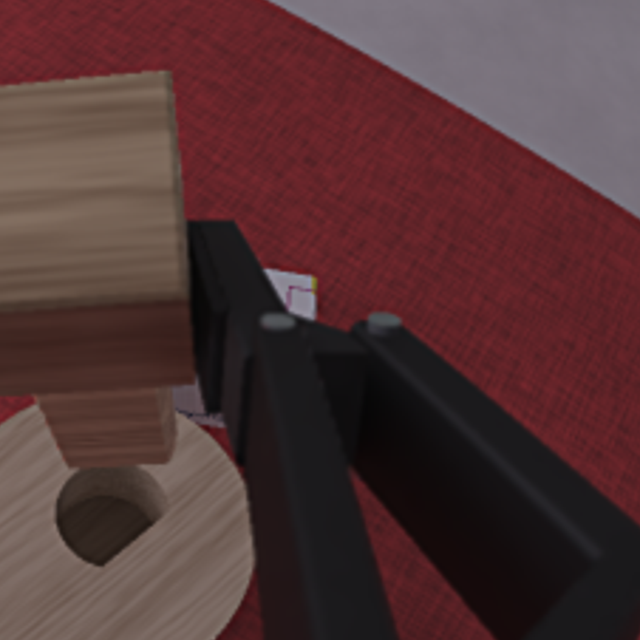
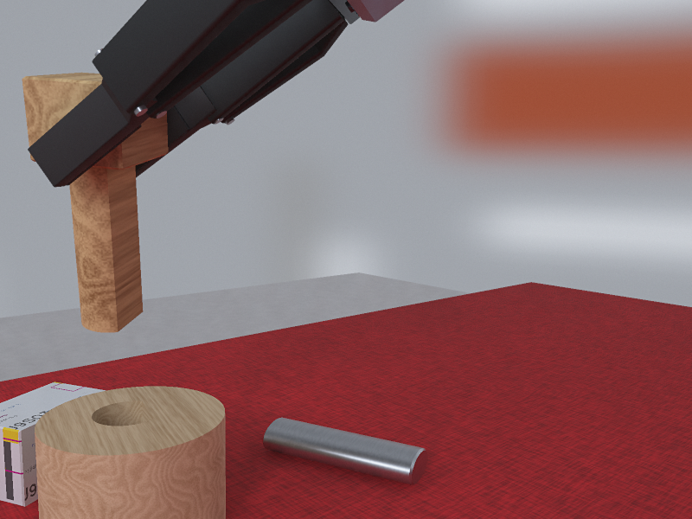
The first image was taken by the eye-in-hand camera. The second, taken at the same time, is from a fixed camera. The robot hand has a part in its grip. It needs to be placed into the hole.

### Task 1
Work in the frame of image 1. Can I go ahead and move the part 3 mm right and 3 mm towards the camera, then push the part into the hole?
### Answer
No. Tilt the part's rear end 9° right and 6° away from the camera, pivoting on its lower end. Turn it 41° counterclockwise, as seen from its rear end. Then make that move, and slide it straight in.
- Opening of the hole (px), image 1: [112, 513]
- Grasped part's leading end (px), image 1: [117, 433]
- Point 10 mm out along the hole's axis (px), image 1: [115, 501]
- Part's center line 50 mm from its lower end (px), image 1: [92, 349]
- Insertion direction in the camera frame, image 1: [-0.04, 0.56, 0.83]
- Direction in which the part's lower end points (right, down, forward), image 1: [0.15, 0.49, 0.86]
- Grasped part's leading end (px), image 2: [114, 319]
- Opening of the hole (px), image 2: [127, 412]
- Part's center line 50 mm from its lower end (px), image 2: [107, 216]
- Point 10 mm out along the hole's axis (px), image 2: [126, 393]
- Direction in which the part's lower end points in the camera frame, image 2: [-0.05, 0.94, 0.33]
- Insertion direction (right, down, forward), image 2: [-0.02, 0.99, 0.14]
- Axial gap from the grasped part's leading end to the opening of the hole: 47 mm
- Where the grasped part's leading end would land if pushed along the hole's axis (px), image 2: [117, 414]
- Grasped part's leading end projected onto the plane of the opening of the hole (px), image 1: [103, 501]
